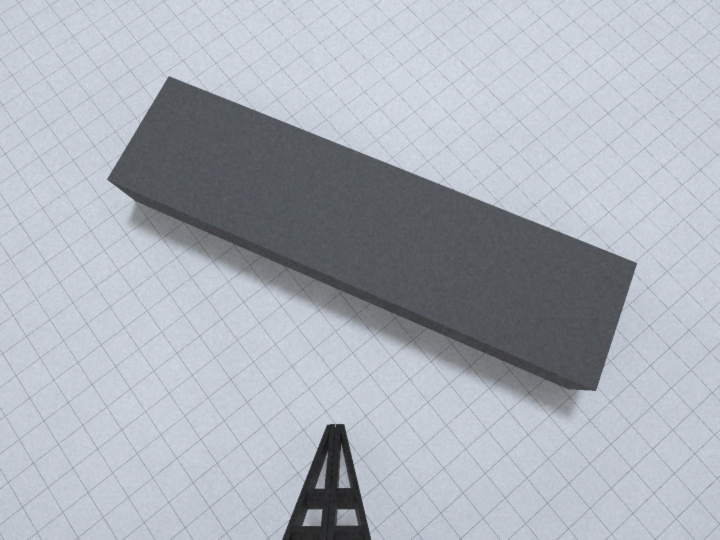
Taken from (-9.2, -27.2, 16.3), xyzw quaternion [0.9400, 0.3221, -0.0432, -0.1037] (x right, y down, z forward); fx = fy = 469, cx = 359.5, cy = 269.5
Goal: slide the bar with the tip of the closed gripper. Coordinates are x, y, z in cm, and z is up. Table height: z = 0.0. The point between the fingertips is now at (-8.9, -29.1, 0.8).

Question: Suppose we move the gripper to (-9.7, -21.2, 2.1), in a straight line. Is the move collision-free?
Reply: No

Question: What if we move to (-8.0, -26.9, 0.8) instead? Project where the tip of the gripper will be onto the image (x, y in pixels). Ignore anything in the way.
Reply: (399, 393)
